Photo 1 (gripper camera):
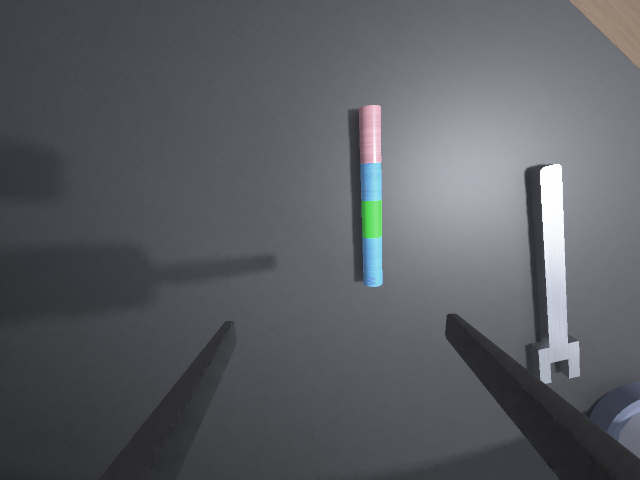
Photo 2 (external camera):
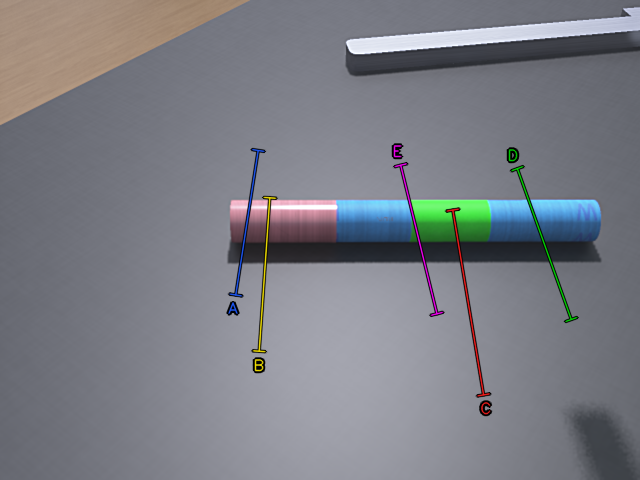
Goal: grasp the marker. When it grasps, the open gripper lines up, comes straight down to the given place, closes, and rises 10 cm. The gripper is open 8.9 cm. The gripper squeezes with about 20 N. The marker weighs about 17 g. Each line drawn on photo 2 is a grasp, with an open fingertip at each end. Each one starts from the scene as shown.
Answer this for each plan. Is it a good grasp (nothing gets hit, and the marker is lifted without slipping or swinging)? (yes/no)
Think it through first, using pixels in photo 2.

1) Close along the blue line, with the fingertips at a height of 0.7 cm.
Open fingertips: [235, 294] and [258, 150]
Way in: clear.
The fingers overlap it by 0.9 cm from their tips.
Width at the pads: 1.5 cm
Once gripped, the pads press on it head-on.
Weight: about 17 g
Center of mass: [412, 221], 6.5 cm horizontally from the middle of where it's gripped
The pads can hold that.
Answer: yes

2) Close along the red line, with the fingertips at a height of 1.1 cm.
Open fingertips: [483, 394] and [452, 210]
Way in: a finger hits the marker at [465, 201].
Answer: no
